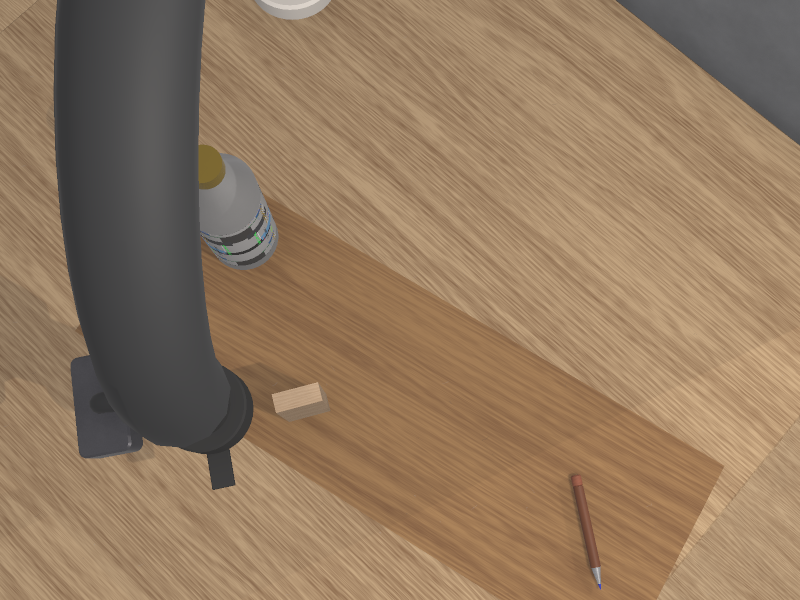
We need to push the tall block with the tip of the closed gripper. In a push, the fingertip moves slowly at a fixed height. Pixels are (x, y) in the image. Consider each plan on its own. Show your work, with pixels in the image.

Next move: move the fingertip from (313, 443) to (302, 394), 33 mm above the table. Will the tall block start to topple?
Center of mass: (302, 403)
The push is 33 mm up, and the edge of the base is 8 mm past the center of mass.
Tipping takes table friction over about 0.2, and most tables have more.
Answer: Yes

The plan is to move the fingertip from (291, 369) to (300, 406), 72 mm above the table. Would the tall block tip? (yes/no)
Center of mass: (302, 403)
The push is 72 mm up, and the edge of the base is 8 mm past the center of mass.
Tipping takes table friction over about 0.1, and most tables have more.
Answer: yes
